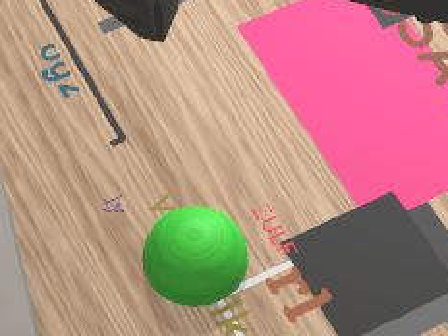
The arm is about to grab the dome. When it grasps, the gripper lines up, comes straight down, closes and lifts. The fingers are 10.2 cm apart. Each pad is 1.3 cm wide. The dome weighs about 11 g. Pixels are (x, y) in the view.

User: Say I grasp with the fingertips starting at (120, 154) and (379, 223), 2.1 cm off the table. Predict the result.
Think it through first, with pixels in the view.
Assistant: Way in: clear.
Between the pads: nothing. They close 1.1 cm short of it.
Answer: The fingers miss it, and close on air.
